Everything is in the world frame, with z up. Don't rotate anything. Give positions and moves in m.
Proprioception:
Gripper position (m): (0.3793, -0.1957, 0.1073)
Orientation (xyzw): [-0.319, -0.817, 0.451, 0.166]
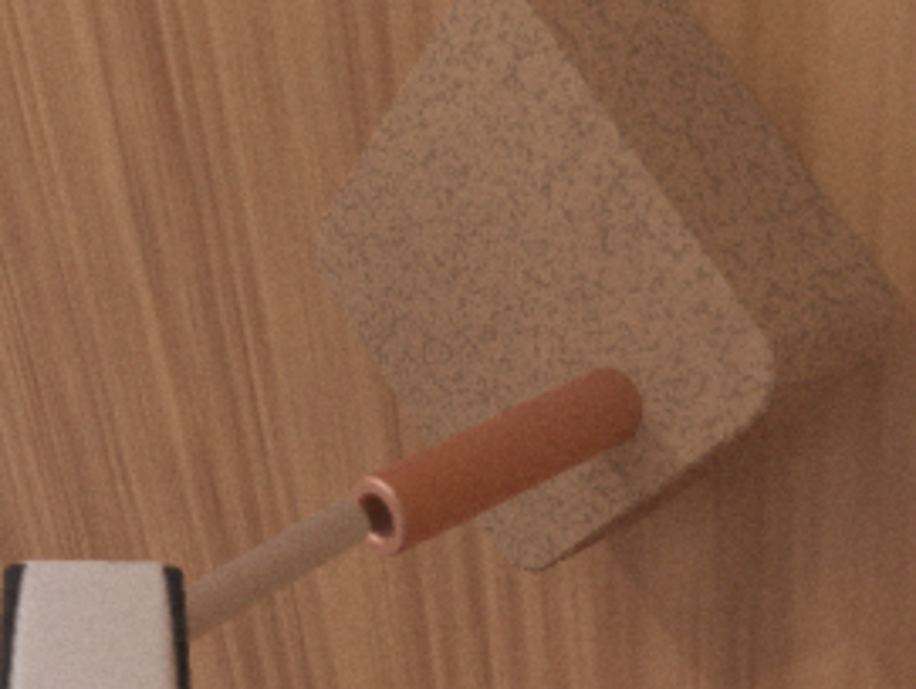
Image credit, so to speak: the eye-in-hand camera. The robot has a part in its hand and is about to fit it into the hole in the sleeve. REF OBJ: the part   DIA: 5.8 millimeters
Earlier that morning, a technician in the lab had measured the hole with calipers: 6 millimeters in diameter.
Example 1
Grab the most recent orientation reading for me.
[-0.319, -0.817, 0.451, 0.166]
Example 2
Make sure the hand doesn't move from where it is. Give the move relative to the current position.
(0.0000, 0.0000, 0.0000)
